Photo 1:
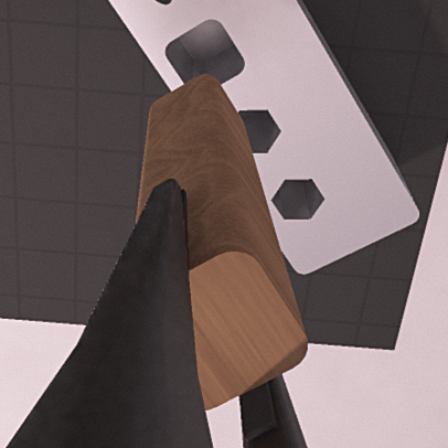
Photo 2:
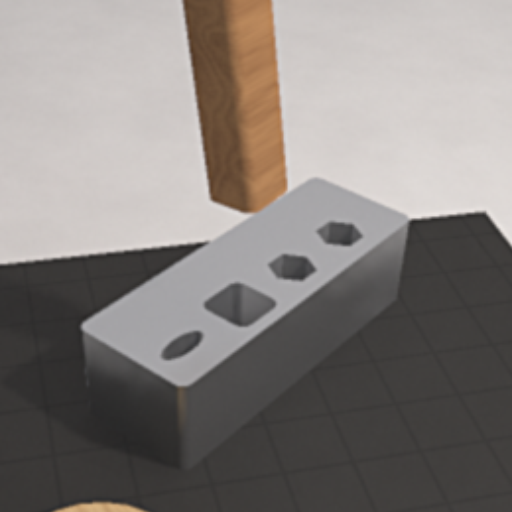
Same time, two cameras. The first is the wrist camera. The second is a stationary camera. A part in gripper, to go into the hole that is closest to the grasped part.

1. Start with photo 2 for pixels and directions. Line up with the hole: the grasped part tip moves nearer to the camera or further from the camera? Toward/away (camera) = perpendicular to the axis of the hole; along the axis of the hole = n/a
further
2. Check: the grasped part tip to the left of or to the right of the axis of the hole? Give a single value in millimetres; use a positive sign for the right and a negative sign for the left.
1.6
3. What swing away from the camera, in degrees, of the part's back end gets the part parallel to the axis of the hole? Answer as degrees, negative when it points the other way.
-0.2
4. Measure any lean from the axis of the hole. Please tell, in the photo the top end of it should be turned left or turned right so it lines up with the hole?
right
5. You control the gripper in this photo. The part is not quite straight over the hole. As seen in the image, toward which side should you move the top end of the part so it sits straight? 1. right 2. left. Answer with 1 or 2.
1
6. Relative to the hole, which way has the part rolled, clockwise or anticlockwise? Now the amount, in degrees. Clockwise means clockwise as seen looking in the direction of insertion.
clockwise, 1.3 degrees
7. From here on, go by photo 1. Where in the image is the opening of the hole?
[205, 58]
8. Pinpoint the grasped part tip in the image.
[197, 120]
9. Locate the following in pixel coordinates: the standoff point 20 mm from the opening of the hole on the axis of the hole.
[204, 78]
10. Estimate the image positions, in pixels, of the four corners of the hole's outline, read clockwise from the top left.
[159, 48], [215, 14], [249, 68], [194, 99]
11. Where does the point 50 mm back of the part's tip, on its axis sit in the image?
[203, 185]
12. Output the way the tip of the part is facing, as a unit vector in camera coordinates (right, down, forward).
[-0.01, -0.32, 0.95]
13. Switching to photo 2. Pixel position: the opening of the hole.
[240, 304]
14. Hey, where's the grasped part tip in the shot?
[248, 193]
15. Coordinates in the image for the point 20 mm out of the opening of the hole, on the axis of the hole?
[241, 262]
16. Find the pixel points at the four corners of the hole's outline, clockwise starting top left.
[198, 305], [236, 279], [281, 303], [244, 330]
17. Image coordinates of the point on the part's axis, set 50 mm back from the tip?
[234, 61]
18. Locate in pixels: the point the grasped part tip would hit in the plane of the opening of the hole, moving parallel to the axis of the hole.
[244, 306]
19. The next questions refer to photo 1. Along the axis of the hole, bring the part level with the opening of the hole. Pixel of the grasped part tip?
[200, 61]
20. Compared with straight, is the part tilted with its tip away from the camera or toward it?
It's tilted with its tip away from the camera.
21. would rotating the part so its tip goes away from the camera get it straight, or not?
no
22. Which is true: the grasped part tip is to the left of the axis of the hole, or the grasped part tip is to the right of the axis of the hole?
left
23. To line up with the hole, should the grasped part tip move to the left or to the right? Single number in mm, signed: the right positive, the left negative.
1.6
